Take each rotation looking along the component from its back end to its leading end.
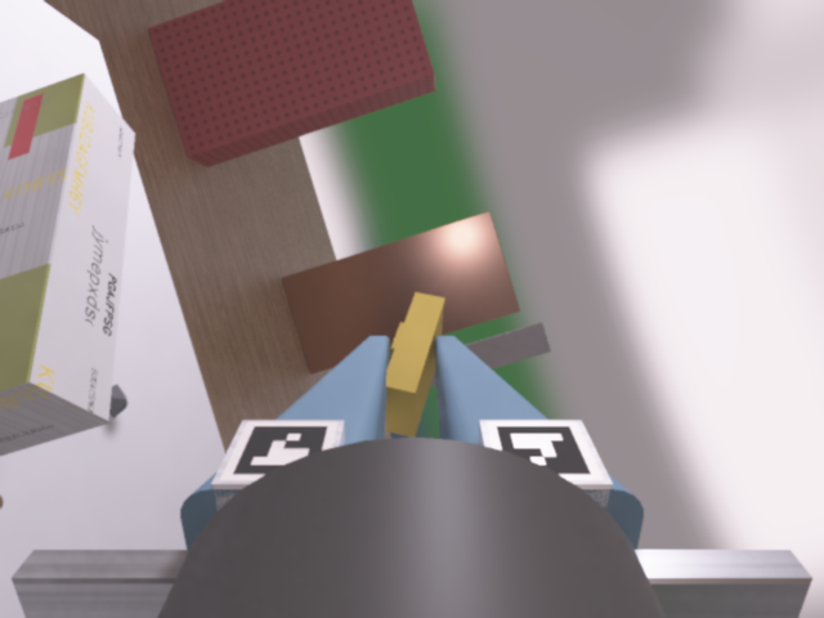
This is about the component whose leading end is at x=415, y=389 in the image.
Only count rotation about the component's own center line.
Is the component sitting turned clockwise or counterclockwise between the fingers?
Clockwise
